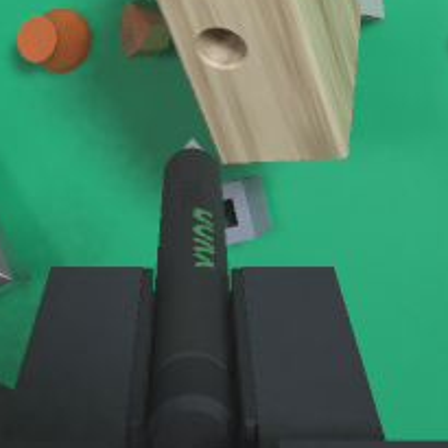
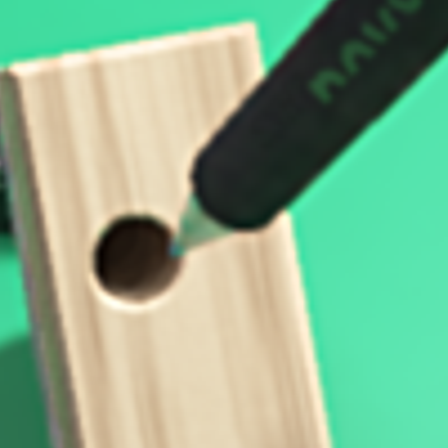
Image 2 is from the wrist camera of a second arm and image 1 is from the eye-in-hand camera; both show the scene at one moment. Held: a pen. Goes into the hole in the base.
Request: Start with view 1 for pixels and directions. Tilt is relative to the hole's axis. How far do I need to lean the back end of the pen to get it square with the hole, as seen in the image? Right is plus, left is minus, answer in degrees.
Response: -5°
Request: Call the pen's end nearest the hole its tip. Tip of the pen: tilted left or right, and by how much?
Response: Left by 5°
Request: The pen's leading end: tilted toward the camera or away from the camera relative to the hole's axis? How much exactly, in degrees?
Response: 31° away
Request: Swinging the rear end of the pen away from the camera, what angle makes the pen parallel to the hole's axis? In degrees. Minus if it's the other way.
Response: 31
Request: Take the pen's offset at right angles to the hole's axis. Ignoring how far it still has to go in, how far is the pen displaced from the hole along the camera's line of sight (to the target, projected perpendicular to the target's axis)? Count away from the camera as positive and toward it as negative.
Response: -4 mm
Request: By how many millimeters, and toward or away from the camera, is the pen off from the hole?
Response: 4 mm toward the camera.
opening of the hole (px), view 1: [221, 48]
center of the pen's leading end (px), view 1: [192, 141]
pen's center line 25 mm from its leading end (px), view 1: [192, 197]
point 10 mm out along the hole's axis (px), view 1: [212, 82]
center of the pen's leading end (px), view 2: [174, 252]
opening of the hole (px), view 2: [136, 261]
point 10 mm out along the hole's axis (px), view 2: [146, 270]
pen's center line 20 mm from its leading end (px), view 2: [251, 170]
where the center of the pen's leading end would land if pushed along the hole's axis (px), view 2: [140, 229]
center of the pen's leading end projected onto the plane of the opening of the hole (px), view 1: [221, 35]
